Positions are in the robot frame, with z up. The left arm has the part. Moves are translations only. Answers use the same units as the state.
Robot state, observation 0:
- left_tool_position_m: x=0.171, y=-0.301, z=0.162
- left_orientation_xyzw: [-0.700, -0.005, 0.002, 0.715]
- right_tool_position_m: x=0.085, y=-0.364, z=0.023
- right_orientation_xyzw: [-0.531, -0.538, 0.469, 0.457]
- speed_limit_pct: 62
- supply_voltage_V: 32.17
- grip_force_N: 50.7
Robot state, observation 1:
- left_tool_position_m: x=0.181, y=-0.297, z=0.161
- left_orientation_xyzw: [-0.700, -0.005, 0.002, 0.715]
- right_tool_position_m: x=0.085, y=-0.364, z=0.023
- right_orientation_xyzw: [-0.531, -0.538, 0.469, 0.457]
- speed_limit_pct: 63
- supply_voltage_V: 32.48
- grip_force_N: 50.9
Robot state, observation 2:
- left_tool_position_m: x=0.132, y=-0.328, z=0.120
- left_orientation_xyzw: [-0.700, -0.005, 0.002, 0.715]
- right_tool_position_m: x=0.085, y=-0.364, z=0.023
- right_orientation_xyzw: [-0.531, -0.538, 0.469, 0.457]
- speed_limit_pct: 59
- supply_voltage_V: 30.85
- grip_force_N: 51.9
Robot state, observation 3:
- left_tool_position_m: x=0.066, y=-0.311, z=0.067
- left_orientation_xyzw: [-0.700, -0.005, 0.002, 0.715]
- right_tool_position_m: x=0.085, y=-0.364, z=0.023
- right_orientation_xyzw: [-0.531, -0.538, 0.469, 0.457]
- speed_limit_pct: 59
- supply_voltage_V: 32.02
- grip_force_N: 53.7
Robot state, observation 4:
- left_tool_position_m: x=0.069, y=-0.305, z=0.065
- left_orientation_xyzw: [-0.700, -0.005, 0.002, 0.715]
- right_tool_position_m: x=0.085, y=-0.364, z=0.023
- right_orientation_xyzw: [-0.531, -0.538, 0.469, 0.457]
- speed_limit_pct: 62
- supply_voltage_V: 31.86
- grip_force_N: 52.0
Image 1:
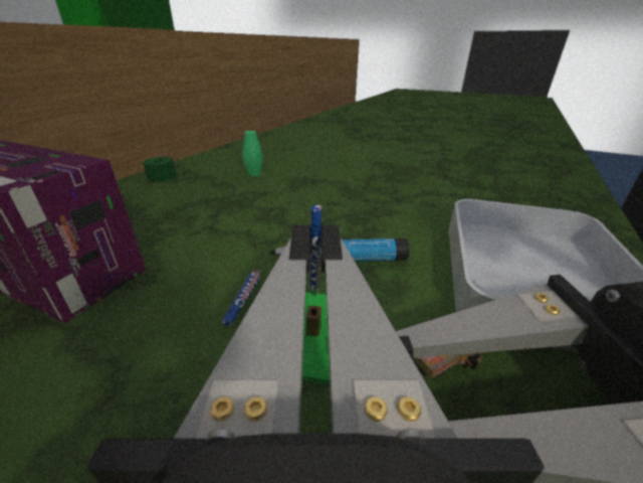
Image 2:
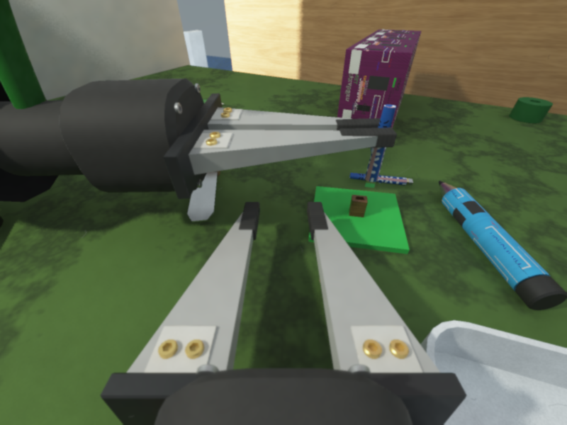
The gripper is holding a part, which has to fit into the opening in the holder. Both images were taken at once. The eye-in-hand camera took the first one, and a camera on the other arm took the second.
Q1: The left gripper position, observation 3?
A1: x=0.066, y=-0.311, z=0.067
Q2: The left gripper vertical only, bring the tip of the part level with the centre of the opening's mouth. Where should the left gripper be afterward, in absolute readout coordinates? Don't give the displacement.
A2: x=0.069, y=-0.305, z=0.055
